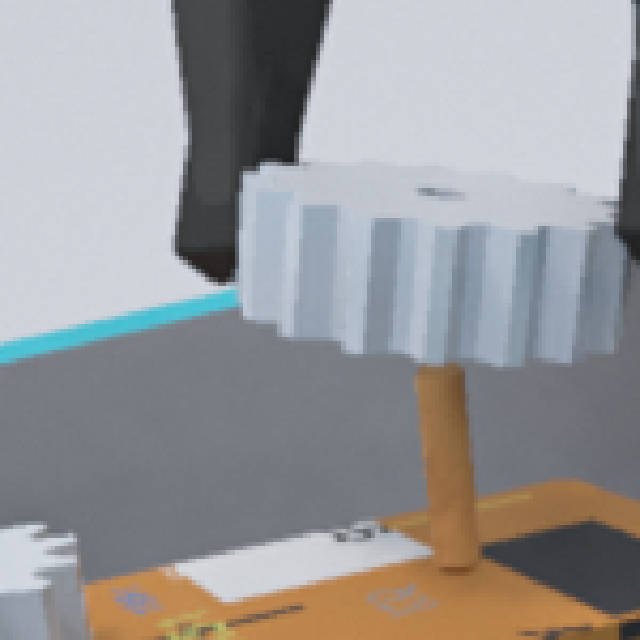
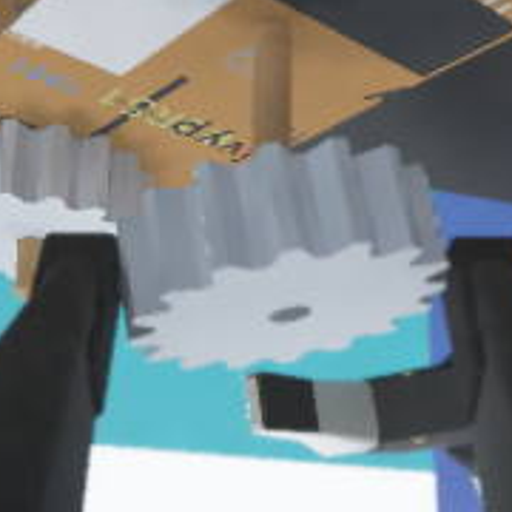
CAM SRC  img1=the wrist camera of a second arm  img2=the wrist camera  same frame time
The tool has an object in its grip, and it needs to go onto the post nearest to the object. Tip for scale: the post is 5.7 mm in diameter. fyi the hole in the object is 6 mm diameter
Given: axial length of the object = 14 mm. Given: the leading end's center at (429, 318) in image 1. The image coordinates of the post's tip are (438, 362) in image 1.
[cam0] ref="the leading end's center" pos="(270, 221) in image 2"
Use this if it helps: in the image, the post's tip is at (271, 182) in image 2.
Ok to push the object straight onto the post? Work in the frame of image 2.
Not yet. Swing the object's tail end 11 deg left, pivoting on its leading end. Move the object 1 mm toward the camera. Then guide it straight on.
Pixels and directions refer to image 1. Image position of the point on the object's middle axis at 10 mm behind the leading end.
(438, 230)
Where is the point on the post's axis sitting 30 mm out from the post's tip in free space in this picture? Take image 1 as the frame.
(413, 94)
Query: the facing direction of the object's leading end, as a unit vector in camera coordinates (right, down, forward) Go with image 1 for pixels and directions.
[-0.10, 0.92, 0.39]
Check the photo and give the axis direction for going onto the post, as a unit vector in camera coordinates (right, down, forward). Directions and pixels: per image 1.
[0.10, 0.93, 0.34]
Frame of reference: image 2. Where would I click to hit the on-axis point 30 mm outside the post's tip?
(270, 390)
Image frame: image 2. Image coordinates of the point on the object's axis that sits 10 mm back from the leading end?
(284, 286)
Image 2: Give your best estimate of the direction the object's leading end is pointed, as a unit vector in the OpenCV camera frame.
[-0.17, -0.93, 0.31]
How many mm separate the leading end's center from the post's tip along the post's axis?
5 mm
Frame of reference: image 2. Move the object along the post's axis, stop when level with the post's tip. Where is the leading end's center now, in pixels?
(270, 185)
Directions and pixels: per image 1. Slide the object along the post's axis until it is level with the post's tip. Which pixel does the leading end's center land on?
(434, 364)
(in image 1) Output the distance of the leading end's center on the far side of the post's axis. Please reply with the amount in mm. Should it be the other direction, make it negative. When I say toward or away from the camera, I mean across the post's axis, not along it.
-1
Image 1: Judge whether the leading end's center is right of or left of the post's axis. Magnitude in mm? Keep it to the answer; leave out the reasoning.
left, 1 mm
